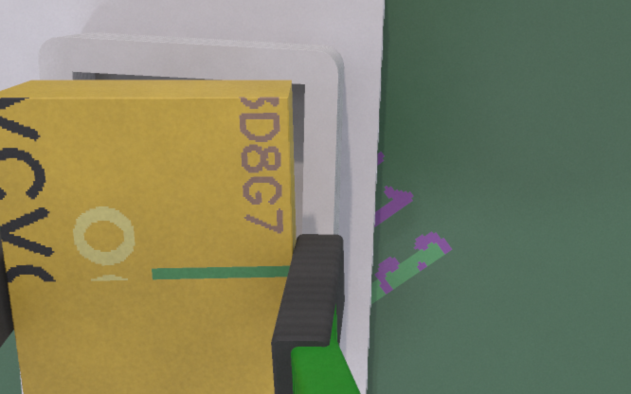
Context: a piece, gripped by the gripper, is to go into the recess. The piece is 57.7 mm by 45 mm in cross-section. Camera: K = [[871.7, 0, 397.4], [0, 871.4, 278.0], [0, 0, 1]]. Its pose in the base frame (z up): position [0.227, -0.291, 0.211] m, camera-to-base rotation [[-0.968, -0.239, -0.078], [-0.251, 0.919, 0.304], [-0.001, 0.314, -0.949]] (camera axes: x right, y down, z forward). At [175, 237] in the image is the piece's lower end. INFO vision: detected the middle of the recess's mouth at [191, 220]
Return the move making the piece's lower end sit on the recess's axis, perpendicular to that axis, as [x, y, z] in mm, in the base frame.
[1.5, 3.3, 0.0]
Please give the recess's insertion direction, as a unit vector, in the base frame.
[0.00, 0.00, -1.00]
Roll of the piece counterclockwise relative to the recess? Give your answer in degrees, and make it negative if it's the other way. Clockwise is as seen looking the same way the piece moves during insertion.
+2
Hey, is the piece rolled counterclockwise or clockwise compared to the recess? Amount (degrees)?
Counterclockwise, 2°
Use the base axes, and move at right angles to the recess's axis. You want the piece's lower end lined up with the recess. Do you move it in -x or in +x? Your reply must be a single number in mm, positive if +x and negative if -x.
+1.5
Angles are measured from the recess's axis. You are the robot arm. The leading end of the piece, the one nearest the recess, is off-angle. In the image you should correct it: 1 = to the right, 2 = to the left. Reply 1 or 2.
1
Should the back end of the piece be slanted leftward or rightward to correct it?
It should be slanted leftward.
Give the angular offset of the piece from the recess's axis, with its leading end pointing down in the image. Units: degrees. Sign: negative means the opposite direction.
0
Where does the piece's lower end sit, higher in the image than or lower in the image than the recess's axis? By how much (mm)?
Higher, 2.8 mm
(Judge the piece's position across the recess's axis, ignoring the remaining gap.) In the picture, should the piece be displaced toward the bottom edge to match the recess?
Yes
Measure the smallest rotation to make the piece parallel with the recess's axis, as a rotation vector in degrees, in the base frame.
[-1, 5, 0]
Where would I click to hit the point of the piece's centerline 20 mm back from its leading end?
[157, 270]
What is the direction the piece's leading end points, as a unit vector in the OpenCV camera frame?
[-0.09, -0.32, 0.94]
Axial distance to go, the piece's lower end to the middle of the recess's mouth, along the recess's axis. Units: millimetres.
23.0 mm
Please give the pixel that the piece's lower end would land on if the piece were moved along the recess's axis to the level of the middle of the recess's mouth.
[201, 208]
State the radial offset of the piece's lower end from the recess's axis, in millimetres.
3.6 mm
